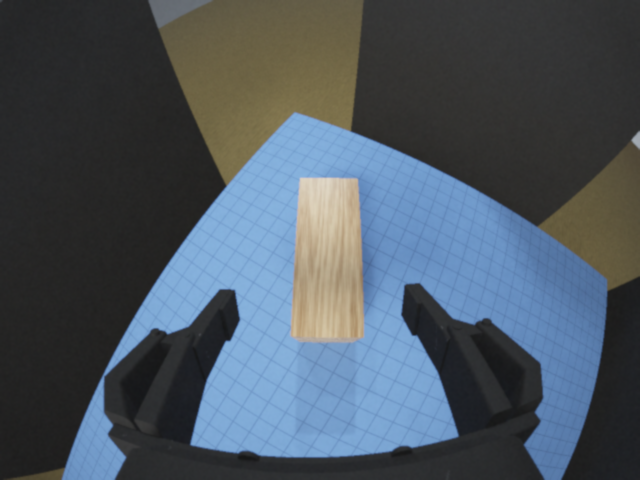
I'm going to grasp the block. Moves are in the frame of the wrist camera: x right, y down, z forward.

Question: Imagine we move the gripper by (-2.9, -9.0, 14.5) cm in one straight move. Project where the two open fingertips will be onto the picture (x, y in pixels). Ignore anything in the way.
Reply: (251, 192) and (335, 188)

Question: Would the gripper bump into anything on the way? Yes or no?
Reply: Yes
